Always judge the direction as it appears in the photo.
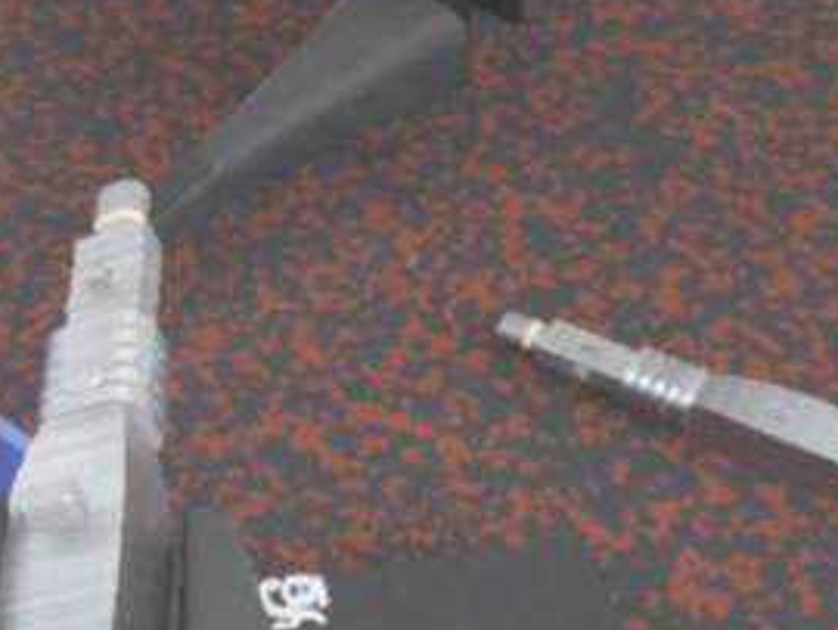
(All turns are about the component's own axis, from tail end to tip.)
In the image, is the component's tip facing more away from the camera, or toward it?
Away
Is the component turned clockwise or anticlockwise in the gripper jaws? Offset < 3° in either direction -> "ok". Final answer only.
Anticlockwise
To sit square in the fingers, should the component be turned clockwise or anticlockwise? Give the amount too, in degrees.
Clockwise, 26°
